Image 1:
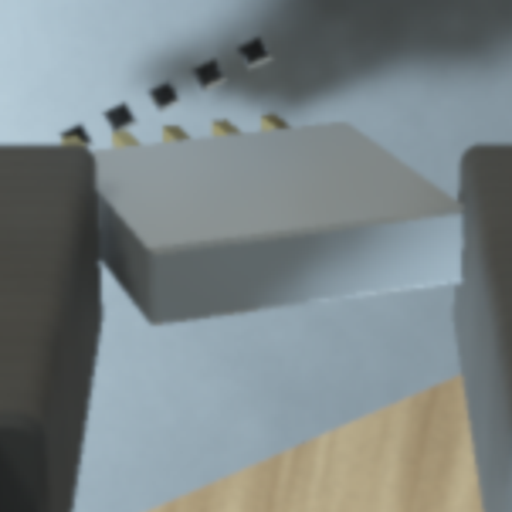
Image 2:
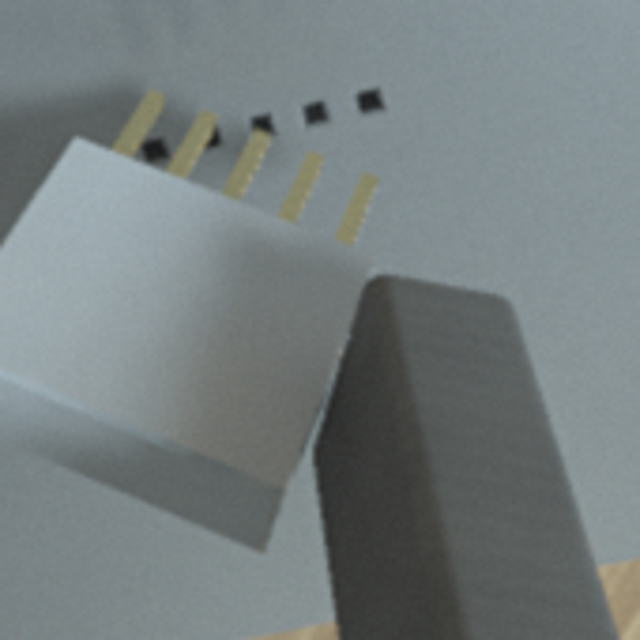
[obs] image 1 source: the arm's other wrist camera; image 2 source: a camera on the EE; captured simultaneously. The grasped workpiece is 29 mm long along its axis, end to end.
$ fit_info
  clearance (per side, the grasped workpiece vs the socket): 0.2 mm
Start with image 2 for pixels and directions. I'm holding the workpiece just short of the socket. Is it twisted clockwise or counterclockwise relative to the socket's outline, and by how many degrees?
Clockwise, 27 degrees.

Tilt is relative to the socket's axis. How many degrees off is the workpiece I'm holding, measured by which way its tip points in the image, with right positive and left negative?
20°

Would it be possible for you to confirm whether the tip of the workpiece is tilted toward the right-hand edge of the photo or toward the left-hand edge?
It is tilted toward the right-hand edge.

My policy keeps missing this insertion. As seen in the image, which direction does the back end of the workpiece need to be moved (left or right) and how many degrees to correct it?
Right, 20 degrees

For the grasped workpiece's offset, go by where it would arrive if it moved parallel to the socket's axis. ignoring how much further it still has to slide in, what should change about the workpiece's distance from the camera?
make it farther

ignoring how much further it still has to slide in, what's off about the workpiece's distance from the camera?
it's too close

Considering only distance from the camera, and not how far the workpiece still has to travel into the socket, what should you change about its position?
Move it farther from the camera
